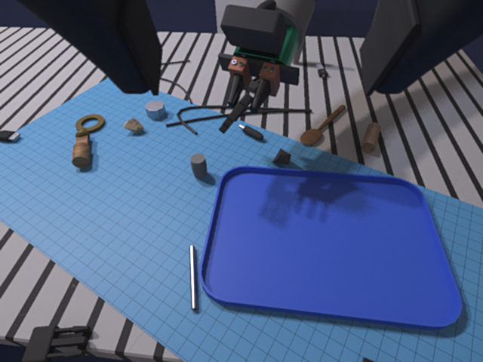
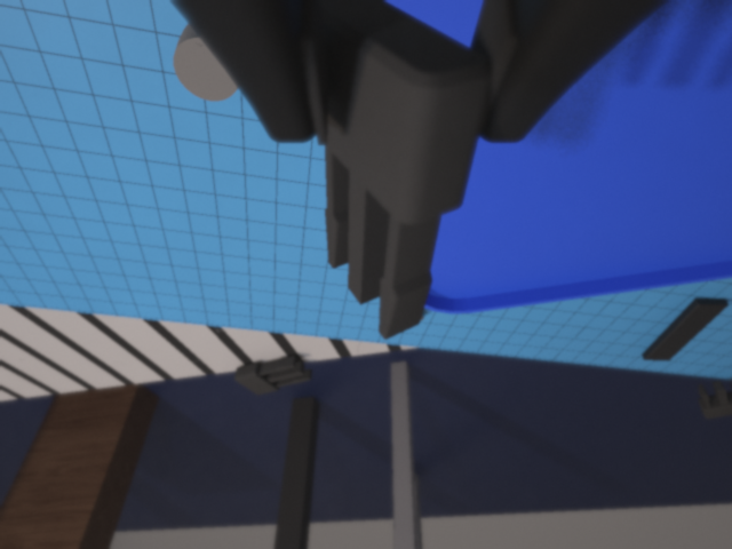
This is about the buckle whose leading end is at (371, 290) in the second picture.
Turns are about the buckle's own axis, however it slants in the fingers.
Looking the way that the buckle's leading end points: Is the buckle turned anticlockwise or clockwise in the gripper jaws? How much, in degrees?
30° anticlockwise
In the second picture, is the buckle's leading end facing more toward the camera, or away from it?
Away
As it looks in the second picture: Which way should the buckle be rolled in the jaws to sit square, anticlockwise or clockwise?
Clockwise
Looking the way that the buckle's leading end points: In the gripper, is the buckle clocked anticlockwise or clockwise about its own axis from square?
Anticlockwise
